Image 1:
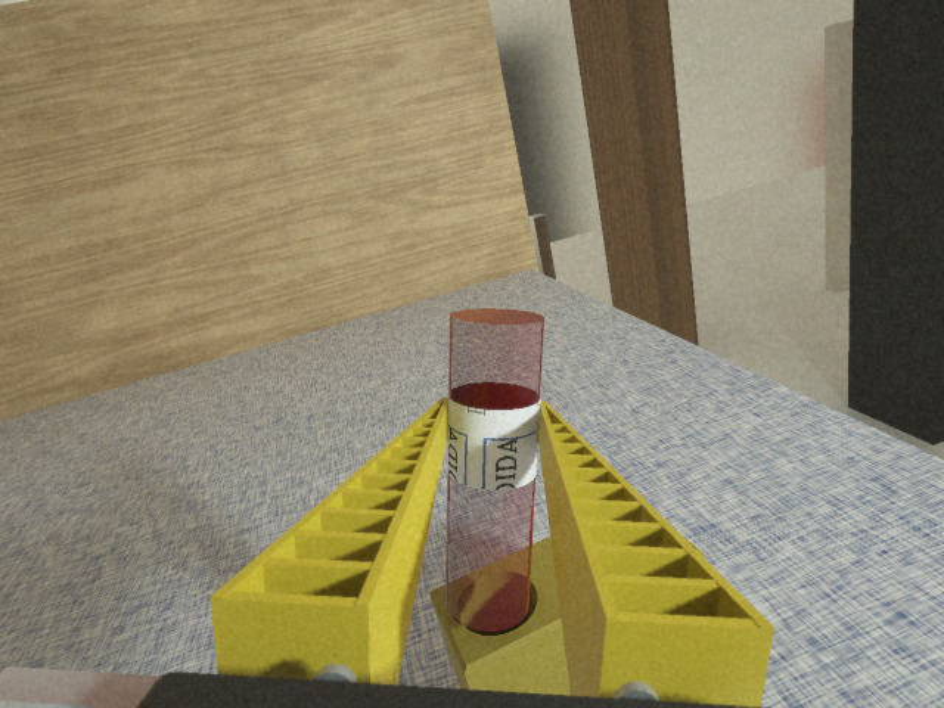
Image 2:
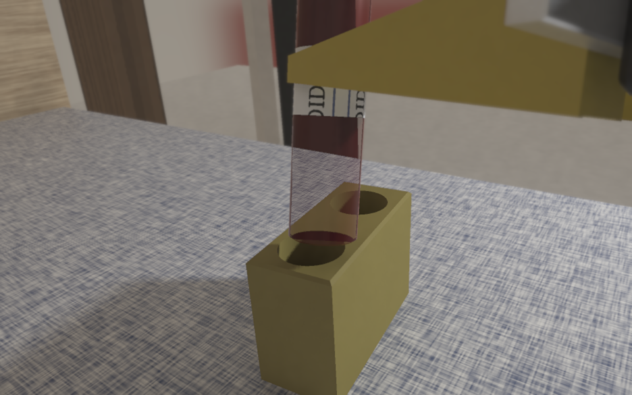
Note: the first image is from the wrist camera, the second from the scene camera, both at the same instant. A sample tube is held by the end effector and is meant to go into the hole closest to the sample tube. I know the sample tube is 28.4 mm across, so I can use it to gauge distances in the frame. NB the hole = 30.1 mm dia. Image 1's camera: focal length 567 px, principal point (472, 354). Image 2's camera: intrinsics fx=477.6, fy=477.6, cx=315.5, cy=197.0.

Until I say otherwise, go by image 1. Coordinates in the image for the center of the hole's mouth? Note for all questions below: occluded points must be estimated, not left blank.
(496, 601)
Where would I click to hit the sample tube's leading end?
(486, 604)
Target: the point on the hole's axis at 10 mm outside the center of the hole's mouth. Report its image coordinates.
(491, 580)
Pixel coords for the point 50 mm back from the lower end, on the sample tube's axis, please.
(491, 468)
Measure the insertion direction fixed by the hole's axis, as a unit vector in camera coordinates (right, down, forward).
[0.22, 0.91, 0.35]
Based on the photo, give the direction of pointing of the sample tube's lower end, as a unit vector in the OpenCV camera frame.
[-0.02, 0.97, 0.23]
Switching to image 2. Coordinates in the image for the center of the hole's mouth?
(311, 247)
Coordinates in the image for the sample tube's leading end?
(322, 237)
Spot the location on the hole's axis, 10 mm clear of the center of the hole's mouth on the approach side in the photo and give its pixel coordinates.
(309, 227)
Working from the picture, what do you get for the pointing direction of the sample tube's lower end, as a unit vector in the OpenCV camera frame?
[-0.05, 0.99, 0.16]
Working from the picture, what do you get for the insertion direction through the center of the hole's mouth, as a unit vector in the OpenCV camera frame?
[0.05, 0.91, 0.41]
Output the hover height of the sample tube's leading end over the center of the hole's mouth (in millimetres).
10 mm
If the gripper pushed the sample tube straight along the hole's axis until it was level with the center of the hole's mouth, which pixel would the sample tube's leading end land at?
(323, 258)
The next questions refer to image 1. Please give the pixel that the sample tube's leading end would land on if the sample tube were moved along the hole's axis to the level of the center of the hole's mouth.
(492, 625)
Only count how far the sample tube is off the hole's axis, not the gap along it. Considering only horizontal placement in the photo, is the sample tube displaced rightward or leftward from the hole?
It's displaced leftward.
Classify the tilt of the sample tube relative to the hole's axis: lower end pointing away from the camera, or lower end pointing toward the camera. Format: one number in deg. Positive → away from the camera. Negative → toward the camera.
-5
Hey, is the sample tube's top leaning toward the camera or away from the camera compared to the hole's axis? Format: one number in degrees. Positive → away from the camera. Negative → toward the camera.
5
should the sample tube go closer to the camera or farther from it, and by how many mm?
farther from the camera, 10 mm
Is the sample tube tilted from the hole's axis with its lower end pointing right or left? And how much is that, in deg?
Left, 15°
